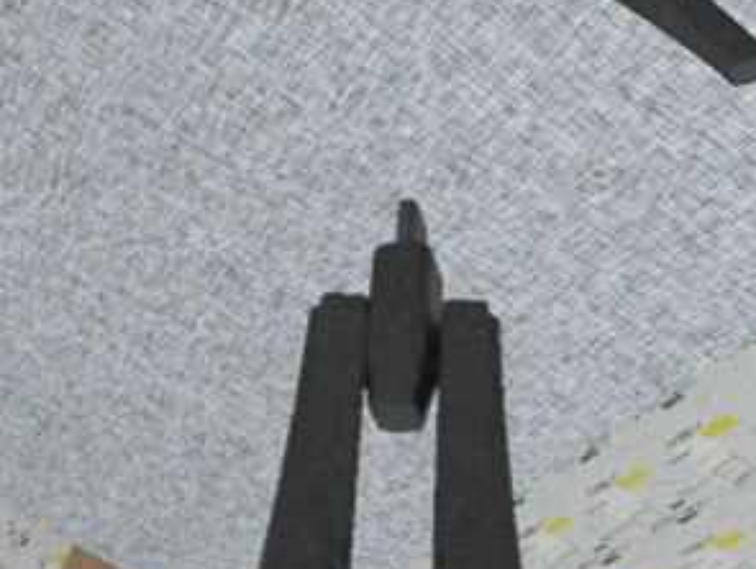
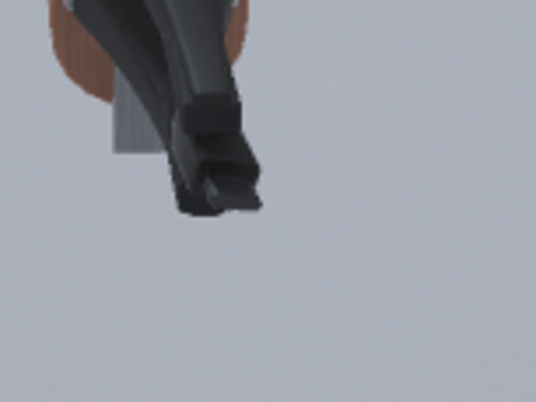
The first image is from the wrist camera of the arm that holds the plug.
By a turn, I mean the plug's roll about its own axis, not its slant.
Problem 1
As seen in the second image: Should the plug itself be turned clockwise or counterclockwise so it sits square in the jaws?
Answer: Counterclockwise
